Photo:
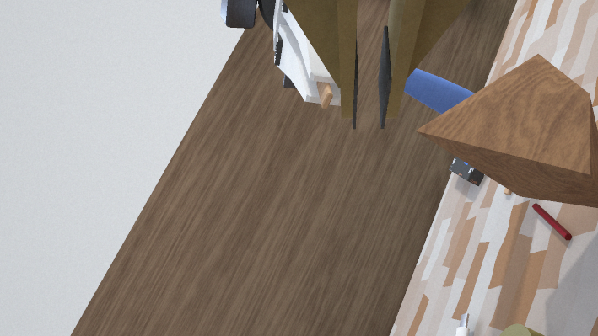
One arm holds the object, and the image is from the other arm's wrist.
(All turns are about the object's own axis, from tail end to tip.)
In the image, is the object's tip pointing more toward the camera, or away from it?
Toward
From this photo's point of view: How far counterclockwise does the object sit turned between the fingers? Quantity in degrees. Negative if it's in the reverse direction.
-13.9
